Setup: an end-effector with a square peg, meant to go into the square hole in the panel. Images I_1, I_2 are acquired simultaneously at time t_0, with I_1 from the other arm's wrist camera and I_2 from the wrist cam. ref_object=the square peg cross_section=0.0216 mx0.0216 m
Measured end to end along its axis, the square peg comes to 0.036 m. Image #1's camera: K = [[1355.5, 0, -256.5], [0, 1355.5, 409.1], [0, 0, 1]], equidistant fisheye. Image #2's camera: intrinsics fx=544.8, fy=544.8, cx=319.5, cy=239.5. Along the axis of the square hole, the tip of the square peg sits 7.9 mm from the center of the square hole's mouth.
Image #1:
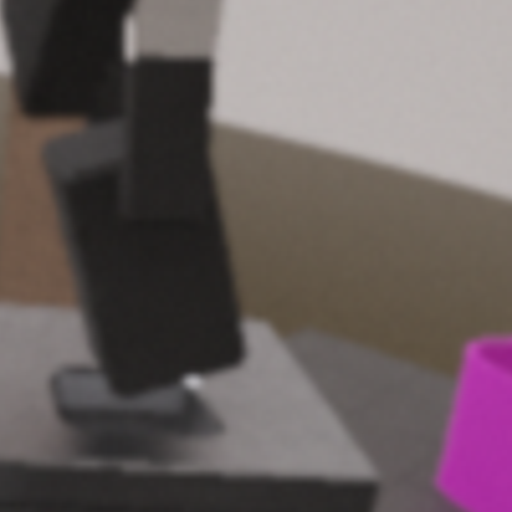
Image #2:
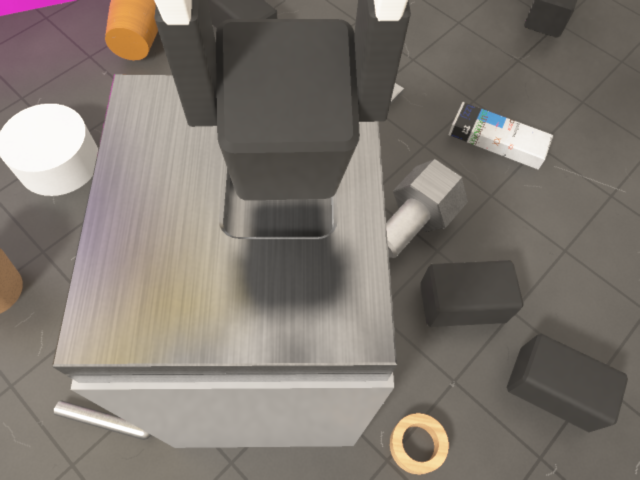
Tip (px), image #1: [167, 358]
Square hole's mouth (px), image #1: [132, 400]
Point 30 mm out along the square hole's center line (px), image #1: [157, 213]
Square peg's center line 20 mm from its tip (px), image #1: [142, 237]
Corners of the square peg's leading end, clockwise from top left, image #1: [95, 350], [209, 318], [244, 366], [120, 400]
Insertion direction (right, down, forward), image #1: [-0.02, 0.92, 0.40]
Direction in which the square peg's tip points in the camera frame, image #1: [0.31, 0.87, 0.39]
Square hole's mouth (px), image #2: [279, 187]
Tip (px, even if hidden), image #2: [285, 152]
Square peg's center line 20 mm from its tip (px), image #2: [286, 118]
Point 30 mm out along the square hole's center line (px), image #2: [272, 95]
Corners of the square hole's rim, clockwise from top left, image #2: [228, 143], [331, 144], [334, 235], [221, 235]
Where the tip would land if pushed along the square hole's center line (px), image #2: [286, 172]
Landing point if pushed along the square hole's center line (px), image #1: [160, 405]
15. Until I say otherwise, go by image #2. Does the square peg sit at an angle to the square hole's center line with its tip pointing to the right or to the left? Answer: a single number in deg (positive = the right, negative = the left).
-1
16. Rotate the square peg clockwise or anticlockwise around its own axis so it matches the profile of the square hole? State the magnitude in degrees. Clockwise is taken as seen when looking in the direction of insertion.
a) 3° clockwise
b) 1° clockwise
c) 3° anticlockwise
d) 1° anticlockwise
a
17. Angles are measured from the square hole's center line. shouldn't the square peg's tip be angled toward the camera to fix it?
yes
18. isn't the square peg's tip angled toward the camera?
no
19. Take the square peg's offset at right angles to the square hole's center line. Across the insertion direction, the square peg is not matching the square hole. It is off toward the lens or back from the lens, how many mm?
Back from the lens, 4 mm.
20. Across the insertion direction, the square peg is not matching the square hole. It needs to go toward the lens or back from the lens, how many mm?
Toward the lens, 4 mm.
